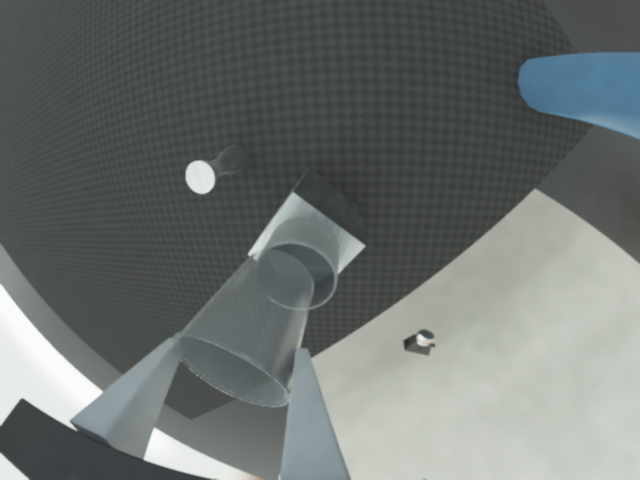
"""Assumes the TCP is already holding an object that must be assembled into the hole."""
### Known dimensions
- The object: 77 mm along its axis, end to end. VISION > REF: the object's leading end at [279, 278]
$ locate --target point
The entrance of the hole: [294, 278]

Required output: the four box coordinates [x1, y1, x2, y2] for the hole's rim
[257, 243, 334, 308]
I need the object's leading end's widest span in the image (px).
73 px
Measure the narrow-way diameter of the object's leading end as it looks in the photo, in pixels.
47 px
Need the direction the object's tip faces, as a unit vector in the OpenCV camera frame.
[0.26, -0.57, 0.78]
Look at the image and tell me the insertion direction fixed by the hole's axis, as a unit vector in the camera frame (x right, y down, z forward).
[0.11, -0.46, 0.88]
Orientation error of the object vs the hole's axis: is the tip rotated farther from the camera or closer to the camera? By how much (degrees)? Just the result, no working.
closer, 10.7°
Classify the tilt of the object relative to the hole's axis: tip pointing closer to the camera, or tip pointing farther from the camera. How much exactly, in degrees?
closer, 10.7°
